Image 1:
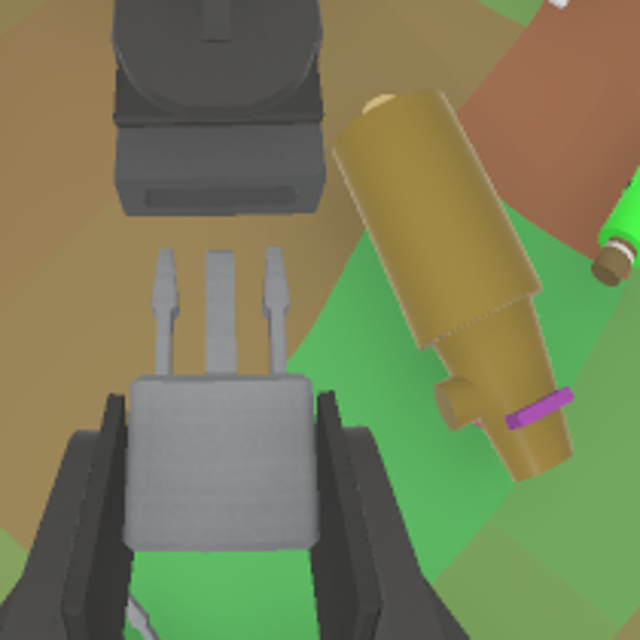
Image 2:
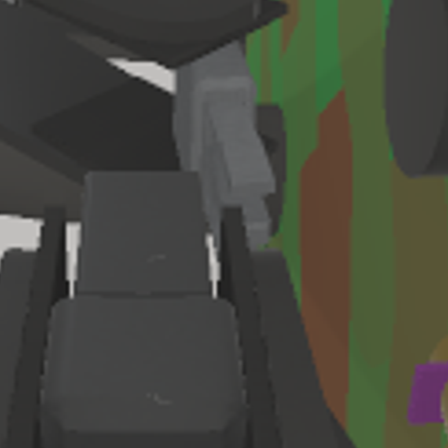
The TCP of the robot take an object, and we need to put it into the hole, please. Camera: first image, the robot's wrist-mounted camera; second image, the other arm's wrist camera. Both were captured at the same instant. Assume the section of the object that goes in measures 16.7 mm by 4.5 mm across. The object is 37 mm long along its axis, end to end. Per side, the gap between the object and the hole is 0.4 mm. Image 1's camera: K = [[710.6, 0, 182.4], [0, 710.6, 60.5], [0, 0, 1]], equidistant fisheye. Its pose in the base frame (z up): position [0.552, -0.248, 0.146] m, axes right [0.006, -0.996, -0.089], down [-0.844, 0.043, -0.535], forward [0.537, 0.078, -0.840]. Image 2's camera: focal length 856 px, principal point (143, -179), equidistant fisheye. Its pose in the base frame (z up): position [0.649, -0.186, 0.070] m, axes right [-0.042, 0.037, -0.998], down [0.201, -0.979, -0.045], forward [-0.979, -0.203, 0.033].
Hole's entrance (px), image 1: (220, 197)
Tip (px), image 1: (220, 255)
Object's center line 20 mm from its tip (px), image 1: (221, 410)
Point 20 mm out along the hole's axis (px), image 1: (222, 371)
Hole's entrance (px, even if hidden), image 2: (143, 259)
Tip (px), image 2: (249, 238)
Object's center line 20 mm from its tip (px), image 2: (218, 138)
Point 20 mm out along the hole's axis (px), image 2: (143, 153)
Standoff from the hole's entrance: 3.1 mm
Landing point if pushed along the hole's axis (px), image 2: (252, 256)
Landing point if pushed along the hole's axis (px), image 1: (219, 232)
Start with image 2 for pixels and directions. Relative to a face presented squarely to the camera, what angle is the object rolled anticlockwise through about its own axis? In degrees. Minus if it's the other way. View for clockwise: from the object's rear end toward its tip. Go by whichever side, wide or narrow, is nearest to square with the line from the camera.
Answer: 16
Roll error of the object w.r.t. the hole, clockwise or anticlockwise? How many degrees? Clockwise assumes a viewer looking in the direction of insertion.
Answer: 0 deg
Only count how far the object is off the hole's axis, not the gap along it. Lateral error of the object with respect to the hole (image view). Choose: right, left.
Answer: Right
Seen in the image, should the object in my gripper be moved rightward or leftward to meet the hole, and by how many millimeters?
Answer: Leftward, 11.0 mm
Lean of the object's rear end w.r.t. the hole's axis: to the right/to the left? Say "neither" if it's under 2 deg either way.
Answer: Left
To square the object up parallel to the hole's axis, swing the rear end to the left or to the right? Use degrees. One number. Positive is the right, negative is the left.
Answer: 5
